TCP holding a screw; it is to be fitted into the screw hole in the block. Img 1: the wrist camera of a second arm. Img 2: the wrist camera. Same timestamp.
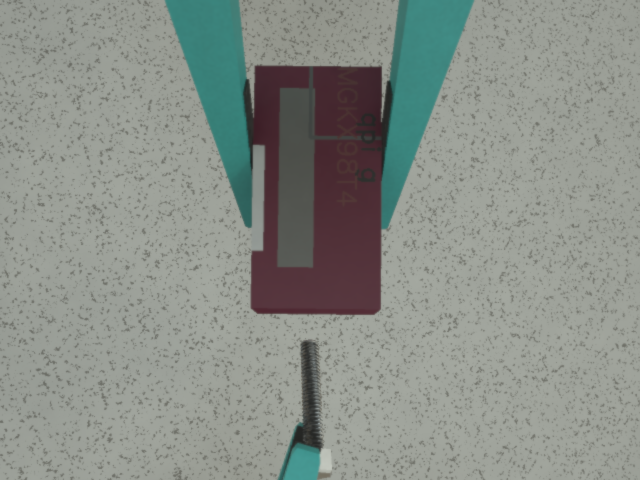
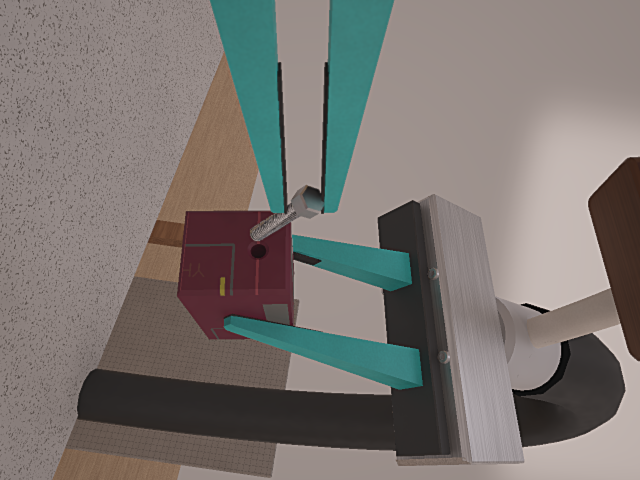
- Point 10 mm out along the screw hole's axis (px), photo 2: (254, 234)
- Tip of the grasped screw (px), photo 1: (309, 343)
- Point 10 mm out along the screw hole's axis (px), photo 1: (316, 358)

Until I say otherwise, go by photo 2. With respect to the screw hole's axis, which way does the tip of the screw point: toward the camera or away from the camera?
Away

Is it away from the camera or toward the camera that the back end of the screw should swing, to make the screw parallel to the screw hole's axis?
Away

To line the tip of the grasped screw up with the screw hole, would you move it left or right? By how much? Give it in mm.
Left, 0.3 mm
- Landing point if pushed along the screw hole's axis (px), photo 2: (258, 245)
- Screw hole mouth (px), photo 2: (258, 249)
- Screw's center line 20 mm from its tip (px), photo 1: (313, 441)
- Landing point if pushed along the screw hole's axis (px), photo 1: (309, 310)
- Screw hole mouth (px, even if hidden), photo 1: (316, 311)

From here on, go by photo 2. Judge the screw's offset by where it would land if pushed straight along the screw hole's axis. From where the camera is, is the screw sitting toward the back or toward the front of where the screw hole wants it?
back

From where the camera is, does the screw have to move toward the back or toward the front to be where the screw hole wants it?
front
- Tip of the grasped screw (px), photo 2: (255, 234)
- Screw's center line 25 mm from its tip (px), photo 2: (310, 200)
